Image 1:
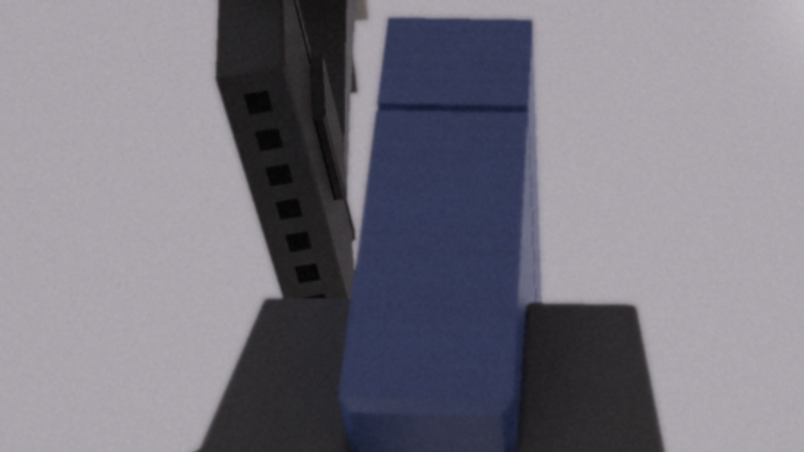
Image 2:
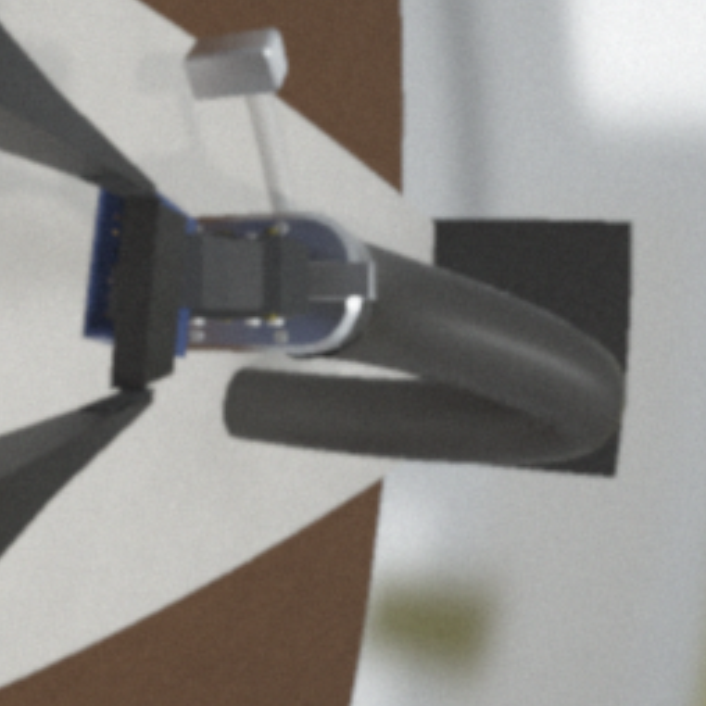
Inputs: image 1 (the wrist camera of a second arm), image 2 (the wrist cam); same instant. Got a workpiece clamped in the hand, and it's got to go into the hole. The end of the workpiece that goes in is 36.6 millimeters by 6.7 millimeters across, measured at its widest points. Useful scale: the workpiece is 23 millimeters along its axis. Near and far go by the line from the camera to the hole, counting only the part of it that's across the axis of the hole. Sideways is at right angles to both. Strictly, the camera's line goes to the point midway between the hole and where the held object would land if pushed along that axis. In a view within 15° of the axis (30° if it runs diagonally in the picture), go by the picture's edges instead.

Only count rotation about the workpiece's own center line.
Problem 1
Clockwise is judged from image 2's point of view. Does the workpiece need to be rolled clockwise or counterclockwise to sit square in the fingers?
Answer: Counterclockwise
